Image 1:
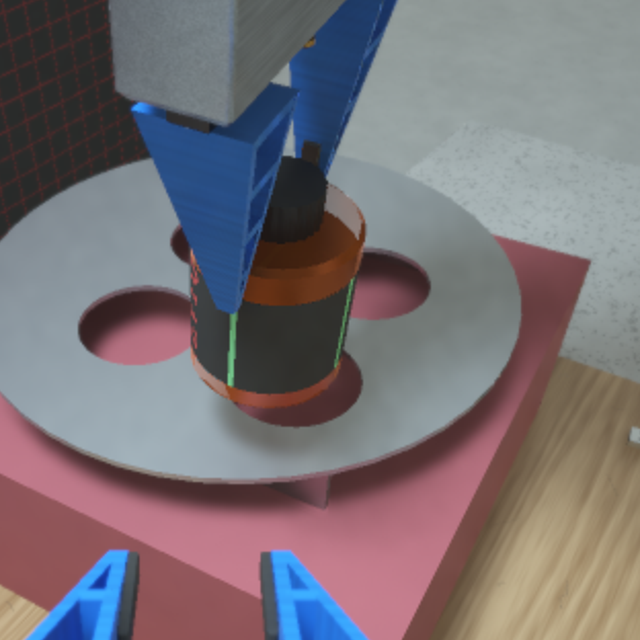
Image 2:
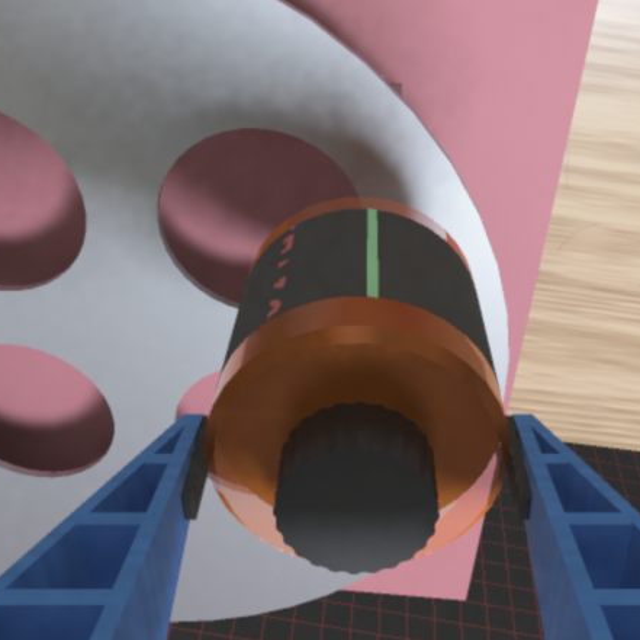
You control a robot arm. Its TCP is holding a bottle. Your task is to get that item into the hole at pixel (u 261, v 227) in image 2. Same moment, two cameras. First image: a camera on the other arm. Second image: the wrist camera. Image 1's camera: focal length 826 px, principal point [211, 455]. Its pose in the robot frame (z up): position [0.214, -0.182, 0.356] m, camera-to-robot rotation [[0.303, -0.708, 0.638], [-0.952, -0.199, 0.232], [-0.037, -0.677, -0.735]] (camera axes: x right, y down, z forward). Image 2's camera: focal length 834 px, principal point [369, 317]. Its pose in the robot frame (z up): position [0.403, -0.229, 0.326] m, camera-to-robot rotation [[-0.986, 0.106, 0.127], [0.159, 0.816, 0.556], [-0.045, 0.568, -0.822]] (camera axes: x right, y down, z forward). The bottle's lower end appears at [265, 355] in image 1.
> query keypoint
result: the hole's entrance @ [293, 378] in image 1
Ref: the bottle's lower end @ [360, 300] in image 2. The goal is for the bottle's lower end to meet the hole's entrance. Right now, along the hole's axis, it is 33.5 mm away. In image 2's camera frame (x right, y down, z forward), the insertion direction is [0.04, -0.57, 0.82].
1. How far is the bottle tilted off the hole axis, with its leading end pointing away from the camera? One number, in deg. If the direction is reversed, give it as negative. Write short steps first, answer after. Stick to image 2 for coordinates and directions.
If it were straight, the bottle would be seen about 34° from end-on
It's seen about 29° from end-on
Its tail end leans 34 - 29 = 5° toward the camera, so its leading end points away from the camera
Answer: 5
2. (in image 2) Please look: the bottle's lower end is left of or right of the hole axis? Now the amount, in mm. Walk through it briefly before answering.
Leading end at [360, 300], hole at [261, 227]
Gap along the axis ≈ 33.5 mm
Pushed straight in, it lands at [367, 229]
Its miss has a component of 104.3 px right
Scale that way ≈ 3.82 px/mm
Offset = 104.3 / 3.82 = 27.3 mm
Answer: right, 27.3 mm
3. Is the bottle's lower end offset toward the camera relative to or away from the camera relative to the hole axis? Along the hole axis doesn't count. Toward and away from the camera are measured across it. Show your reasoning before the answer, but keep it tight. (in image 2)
Image 2: leading end at [360, 300], hole at [261, 227]
Image 1: leading end at [265, 355], hole at [293, 378]
Let g be the gap along the axis, d the offset away from image 2's camera, and s the offset to the right in image 2
s ≈ 27.3 mm
In image 2 it looks 8.8 mm out along the axis: 0.5 g + 0.86 d - 0.11 s = 8.8
In image 1 it looks 7.5 mm out along the axis: 0.74 g + 0.37 d - 0.56 s = 7.5
Solving: g = 33.7 mm, d = -5.9 mm
Answer: toward
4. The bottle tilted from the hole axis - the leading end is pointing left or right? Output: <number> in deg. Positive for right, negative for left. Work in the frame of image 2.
-1
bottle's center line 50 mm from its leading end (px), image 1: [276, 237]
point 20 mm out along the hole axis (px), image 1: [295, 339]
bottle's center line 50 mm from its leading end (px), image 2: [357, 436]
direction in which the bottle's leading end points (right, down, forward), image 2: [0.00, -0.50, 0.87]
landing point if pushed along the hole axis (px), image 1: [264, 423]
